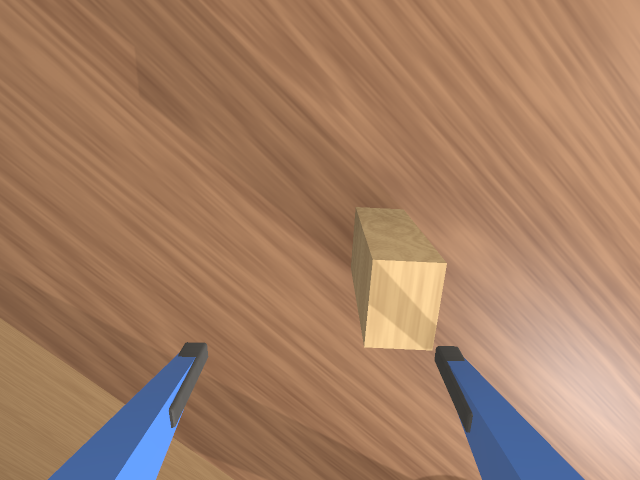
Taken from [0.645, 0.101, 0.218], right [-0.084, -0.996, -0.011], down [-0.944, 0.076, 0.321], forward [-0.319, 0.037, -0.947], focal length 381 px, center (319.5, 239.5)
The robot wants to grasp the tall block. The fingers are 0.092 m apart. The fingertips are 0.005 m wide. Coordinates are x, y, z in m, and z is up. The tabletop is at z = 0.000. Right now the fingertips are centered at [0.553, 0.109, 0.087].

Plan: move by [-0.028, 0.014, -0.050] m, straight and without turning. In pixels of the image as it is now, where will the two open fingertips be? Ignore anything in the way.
[218, 341] and [383, 343]

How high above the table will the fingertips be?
0.036 m

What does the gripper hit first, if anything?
The tall block

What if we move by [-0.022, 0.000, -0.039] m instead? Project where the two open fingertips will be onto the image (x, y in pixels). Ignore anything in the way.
[237, 342] and [413, 344]

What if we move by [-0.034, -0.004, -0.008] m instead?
[235, 403] and [438, 406]

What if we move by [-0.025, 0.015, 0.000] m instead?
[183, 401] and [398, 404]

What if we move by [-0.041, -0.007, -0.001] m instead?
[239, 426] and [448, 429]
